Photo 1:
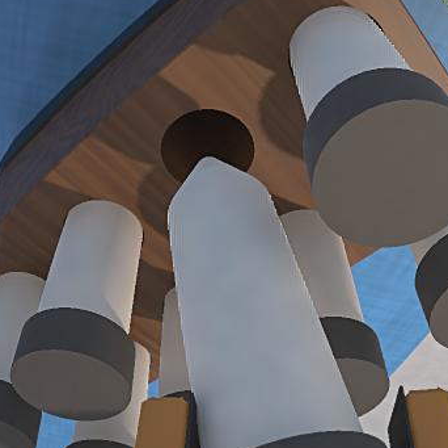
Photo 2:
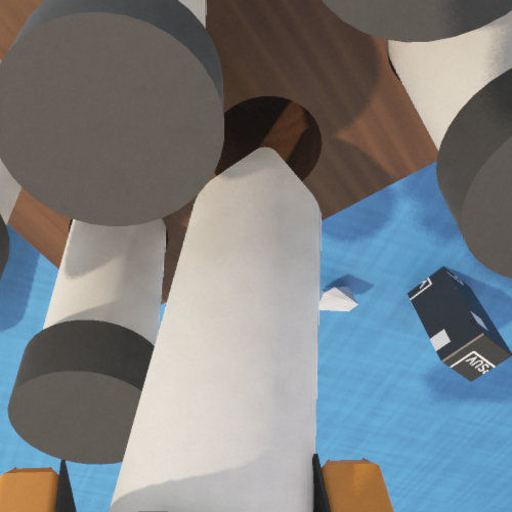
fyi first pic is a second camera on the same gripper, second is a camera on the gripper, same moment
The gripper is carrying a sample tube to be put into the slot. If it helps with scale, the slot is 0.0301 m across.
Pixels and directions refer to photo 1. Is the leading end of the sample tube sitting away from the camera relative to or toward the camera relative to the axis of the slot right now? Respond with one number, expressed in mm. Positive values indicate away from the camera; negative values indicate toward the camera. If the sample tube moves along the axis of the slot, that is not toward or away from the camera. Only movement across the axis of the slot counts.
1

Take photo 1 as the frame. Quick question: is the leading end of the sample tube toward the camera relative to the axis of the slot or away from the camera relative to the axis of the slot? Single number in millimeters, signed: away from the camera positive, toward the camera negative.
1

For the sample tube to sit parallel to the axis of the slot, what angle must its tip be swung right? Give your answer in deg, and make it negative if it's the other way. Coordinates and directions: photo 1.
8

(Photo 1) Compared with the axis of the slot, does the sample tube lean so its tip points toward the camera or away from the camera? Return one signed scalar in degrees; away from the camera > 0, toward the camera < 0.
2
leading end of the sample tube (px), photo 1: (208, 167)
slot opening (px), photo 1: (207, 151)
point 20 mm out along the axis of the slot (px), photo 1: (206, 187)
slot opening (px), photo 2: (264, 148)
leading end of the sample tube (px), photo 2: (265, 159)
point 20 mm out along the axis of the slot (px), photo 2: (269, 191)
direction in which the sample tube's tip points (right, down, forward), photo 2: [0.20, -0.66, 0.72]
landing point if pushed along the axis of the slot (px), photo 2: (263, 144)
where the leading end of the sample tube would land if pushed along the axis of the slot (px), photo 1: (208, 154)
